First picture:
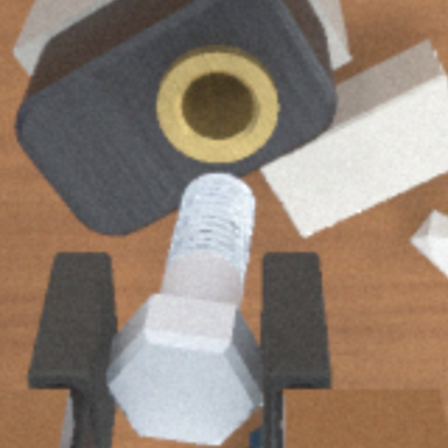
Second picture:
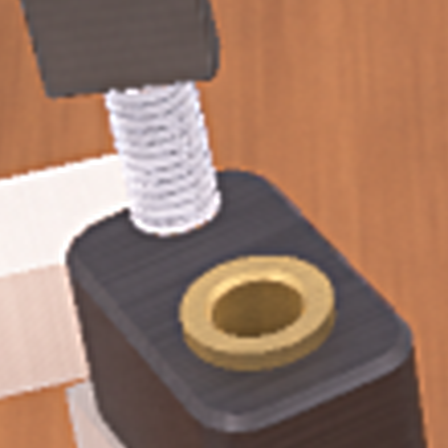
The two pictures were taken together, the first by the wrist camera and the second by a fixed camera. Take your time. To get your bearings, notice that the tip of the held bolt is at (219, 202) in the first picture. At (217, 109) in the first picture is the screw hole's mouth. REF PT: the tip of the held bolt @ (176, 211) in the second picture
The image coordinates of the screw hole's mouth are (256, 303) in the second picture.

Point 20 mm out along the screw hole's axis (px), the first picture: (215, 167)
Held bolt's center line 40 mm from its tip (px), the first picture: (186, 370)
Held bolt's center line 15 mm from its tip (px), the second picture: (154, 111)
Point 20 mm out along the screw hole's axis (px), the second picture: (236, 183)
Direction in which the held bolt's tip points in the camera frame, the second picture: [0.16, 0.78, 0.61]
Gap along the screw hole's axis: 17 mm
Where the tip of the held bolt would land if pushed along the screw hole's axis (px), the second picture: (194, 310)
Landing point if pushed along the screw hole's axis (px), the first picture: (220, 153)
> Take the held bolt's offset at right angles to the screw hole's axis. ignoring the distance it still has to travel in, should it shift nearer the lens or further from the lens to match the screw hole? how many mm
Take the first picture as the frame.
nearer the lens, 8 mm
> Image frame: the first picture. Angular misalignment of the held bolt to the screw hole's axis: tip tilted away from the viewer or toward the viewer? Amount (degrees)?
Toward, 2.6°
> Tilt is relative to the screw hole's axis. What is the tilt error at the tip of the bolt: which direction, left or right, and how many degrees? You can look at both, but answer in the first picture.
Right, 5.1°
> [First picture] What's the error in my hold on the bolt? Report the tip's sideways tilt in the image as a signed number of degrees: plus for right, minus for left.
5.1°
